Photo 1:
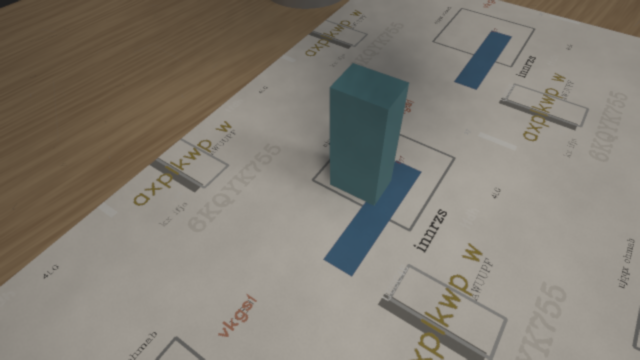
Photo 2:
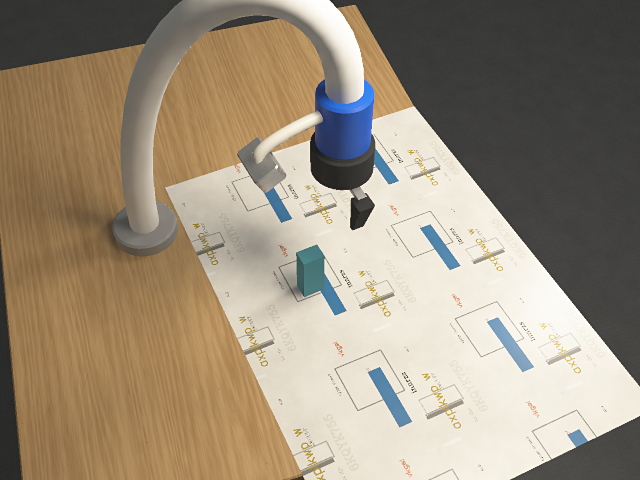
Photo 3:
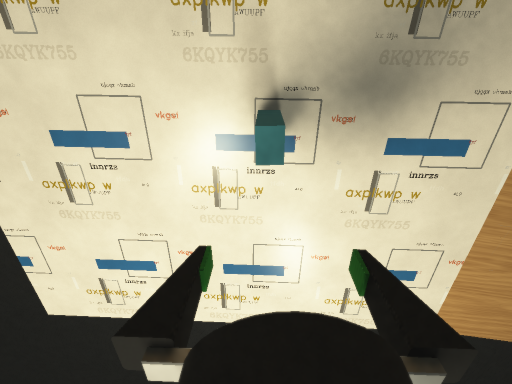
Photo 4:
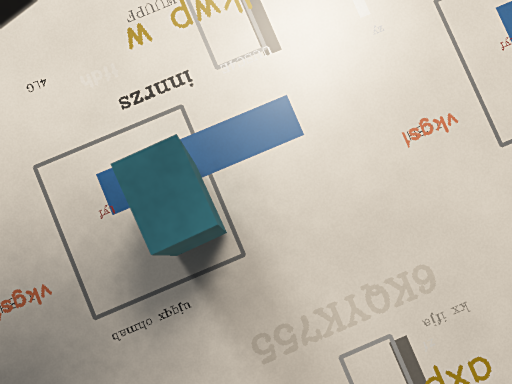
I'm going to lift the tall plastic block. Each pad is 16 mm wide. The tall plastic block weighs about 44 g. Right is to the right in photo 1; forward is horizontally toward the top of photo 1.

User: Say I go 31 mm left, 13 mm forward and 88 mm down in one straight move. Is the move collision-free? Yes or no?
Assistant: Yes
